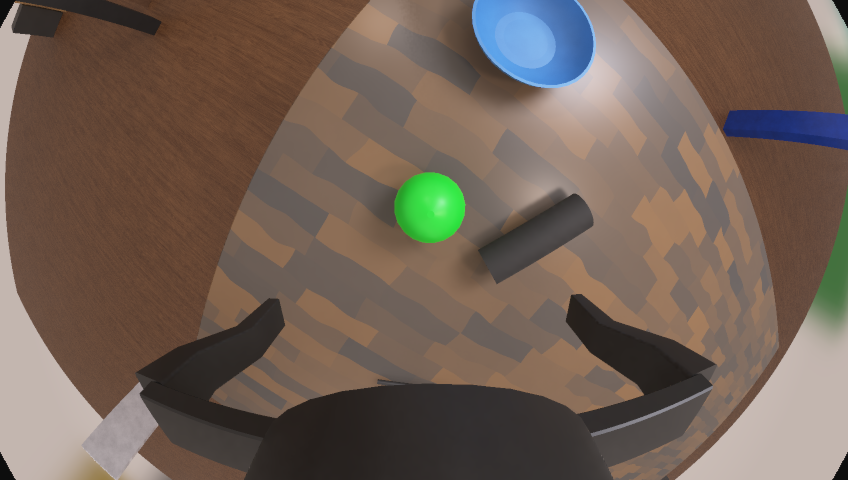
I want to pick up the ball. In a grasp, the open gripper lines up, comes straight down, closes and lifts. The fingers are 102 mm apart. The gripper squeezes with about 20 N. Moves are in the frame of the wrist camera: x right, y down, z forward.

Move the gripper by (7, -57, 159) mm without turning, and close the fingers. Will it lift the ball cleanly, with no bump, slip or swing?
Yes

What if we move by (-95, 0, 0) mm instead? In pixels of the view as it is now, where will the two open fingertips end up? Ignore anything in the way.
(133, 291) and (300, 310)

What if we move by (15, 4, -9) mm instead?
(312, 334) and (614, 321)
